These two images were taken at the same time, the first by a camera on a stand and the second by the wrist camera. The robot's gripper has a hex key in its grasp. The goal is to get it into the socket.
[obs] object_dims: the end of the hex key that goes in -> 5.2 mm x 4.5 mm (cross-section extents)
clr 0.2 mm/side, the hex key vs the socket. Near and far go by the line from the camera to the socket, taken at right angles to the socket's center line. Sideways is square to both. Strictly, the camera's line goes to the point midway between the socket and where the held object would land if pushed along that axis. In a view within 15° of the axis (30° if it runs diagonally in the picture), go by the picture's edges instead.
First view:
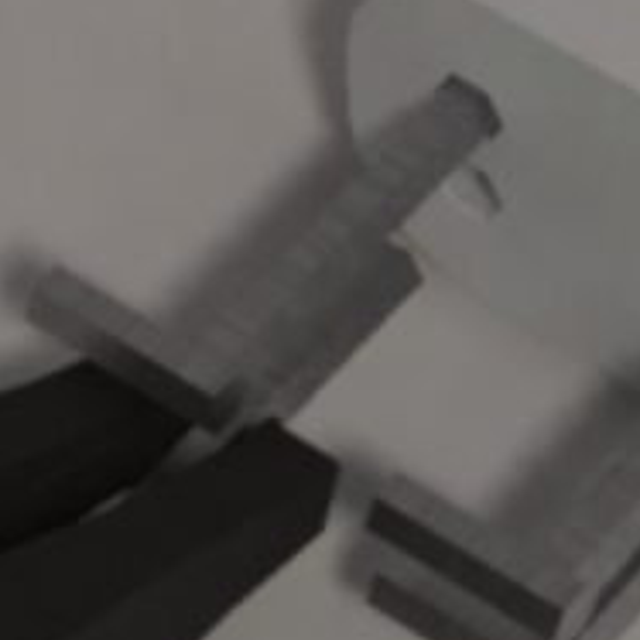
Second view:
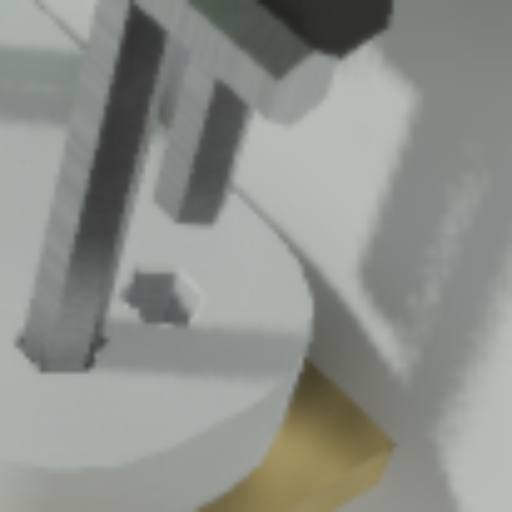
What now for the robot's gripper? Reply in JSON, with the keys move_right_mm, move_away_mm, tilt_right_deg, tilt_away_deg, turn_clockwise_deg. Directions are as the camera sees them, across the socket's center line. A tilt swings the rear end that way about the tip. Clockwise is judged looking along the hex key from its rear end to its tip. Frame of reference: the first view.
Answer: {"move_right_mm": 0.0, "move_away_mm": 0.0, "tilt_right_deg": 0, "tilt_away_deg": 0, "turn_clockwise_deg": 0}
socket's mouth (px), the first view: (468, 188)
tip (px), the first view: (397, 260)
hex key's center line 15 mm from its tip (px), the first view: (268, 394)
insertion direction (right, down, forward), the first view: [0.58, -0.68, 0.45]
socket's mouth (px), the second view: (163, 295)
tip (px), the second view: (188, 205)
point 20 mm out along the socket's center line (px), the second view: (226, 69)
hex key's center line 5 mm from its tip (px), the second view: (204, 148)
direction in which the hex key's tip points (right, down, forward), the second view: [-0.27, 0.81, 0.53]
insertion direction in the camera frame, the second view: [-0.26, 0.80, 0.53]
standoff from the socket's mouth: 8.4 mm
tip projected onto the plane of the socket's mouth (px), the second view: (163, 295)
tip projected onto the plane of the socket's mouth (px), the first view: (468, 188)
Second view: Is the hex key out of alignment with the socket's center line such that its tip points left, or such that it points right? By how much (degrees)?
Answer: 0 degrees
